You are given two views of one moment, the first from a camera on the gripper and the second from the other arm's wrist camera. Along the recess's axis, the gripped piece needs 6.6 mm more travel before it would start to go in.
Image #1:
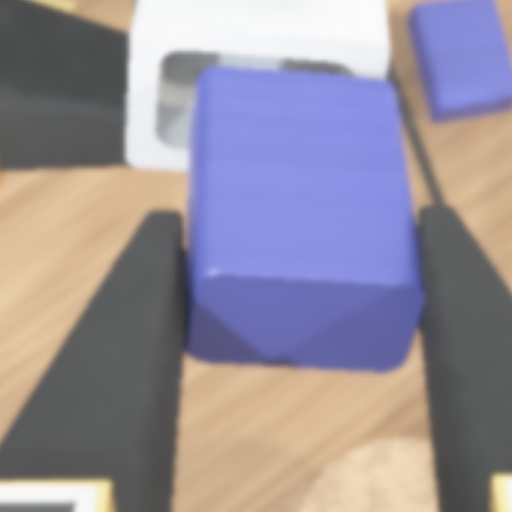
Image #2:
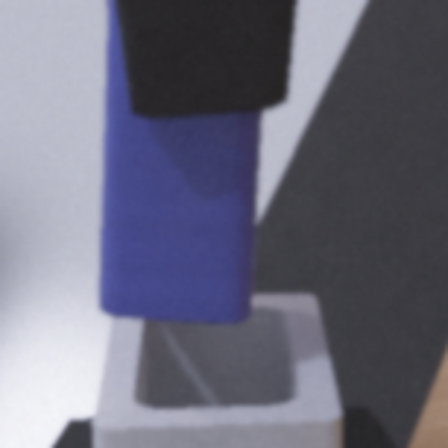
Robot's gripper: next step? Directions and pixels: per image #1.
Swing the gripped piece's back end 3° left and 5° to the near side, pivoting on its leading end. Twist it 2° counterclockwise, as seen from its back end. Shift the gripped piece 5 mm left and 3 mm to the far side. Then slide it straight in.
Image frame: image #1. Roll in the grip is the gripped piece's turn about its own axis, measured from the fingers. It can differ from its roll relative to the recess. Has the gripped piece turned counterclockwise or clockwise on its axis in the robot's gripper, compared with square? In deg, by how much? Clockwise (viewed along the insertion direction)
clockwise, 10°
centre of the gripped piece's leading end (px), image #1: (290, 116)
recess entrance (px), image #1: (254, 106)
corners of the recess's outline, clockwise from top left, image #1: (159, 46), (359, 63), (343, 162), (153, 147)
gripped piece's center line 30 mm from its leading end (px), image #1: (302, 293)
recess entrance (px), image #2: (215, 353)
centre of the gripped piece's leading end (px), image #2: (180, 284)
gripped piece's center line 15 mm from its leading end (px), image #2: (186, 157)
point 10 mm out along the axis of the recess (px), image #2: (213, 269)
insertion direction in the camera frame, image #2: [0.03, 0.96, 0.28]
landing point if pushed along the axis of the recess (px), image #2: (182, 337)
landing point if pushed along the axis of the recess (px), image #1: (290, 87)
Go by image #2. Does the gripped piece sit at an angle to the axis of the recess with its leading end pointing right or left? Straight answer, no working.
left
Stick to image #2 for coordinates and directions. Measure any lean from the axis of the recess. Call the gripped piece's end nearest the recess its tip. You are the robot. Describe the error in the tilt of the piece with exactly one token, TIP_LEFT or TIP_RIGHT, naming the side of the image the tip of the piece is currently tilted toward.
TIP_LEFT
